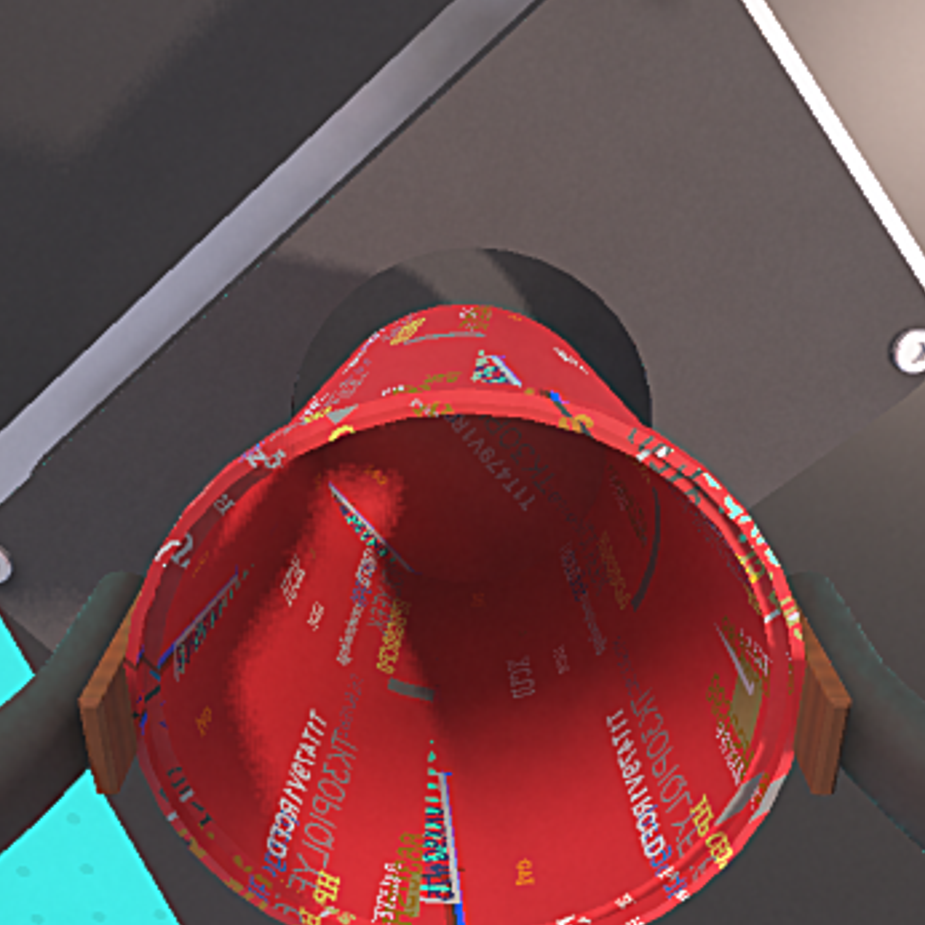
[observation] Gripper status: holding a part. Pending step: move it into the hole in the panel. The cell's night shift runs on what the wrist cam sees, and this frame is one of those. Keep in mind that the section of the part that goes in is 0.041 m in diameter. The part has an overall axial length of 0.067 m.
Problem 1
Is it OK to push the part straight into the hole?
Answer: Yes. It's lined up and straight, so slide it straight in.
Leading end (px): (465, 453)
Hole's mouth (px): (472, 433)
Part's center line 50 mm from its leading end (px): (465, 625)
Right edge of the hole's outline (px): (652, 427)
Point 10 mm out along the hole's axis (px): (473, 458)
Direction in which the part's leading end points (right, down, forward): [0.00, -0.46, 0.89]
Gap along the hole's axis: 7.4 mm
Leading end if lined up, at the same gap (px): (473, 451)
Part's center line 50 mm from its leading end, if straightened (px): (469, 626)
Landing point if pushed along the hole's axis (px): (464, 435)
